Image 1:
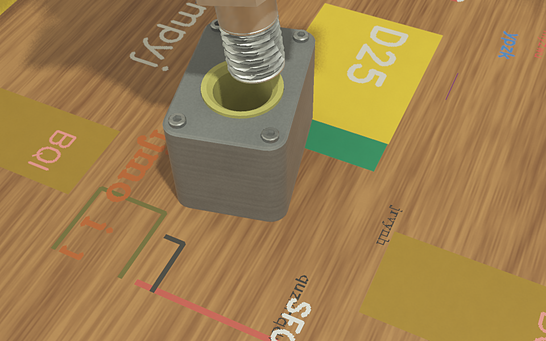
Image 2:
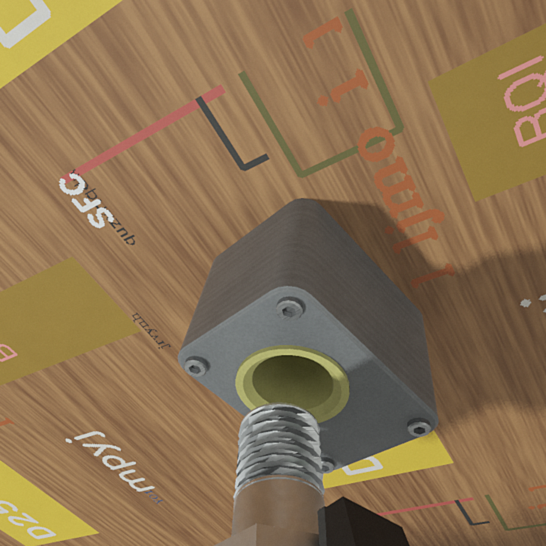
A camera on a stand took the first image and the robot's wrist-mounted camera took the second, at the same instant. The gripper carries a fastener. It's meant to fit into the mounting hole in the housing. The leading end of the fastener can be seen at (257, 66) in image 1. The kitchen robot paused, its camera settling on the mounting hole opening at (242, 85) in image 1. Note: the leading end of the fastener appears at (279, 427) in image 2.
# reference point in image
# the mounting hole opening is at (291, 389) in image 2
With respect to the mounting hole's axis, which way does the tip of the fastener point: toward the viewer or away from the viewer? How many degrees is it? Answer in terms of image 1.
4° toward

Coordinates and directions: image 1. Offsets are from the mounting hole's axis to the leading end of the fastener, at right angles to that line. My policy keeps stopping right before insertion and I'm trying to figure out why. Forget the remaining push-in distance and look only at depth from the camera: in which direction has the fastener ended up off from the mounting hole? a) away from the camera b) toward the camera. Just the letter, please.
a

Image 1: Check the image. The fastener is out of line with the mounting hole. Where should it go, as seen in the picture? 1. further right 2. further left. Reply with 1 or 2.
2

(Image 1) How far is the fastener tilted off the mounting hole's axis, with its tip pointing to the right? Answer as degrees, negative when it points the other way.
6

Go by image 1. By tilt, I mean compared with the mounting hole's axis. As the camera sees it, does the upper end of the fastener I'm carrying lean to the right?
No

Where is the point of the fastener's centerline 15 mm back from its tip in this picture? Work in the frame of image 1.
(250, 29)

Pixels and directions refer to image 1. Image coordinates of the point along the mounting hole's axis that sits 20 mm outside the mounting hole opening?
(238, 41)

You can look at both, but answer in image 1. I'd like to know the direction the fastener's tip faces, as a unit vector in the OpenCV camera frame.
[0.13, 0.68, 0.72]

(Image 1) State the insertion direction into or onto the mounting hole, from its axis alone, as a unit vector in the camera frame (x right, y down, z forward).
[0.02, 0.64, 0.77]

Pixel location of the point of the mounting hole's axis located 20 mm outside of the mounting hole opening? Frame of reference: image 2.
(282, 459)

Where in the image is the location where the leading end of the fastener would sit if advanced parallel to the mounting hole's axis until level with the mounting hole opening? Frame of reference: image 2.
(282, 401)

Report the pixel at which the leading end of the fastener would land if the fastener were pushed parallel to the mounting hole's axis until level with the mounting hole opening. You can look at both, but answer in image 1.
(258, 83)

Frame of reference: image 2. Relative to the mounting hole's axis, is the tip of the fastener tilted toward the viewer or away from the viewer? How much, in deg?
3° away

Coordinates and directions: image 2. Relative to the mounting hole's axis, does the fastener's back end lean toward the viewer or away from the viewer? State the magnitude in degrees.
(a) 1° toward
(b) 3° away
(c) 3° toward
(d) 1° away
c
